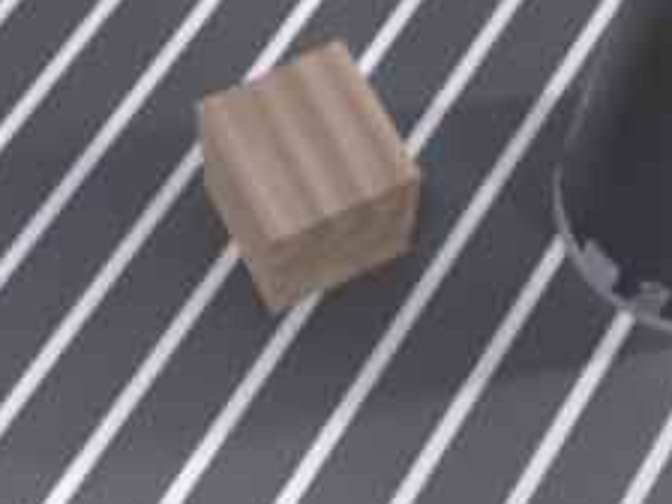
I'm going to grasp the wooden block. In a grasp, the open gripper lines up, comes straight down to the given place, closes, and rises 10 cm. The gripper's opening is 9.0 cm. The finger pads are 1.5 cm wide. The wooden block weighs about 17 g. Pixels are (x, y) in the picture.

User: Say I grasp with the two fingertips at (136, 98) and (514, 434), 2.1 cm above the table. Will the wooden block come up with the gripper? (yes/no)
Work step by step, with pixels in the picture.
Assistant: Way in: clear.
The fingers overlap it by 1.3 cm from their tips.
Width at the pads: 2.9 cm
Once gripped, the pads press on it head-on.
Weight: about 17 g
Center of mass: (306, 181), 1.1 cm horizontally from the middle of where it's gripped
The pads can hold that.
Answer: yes
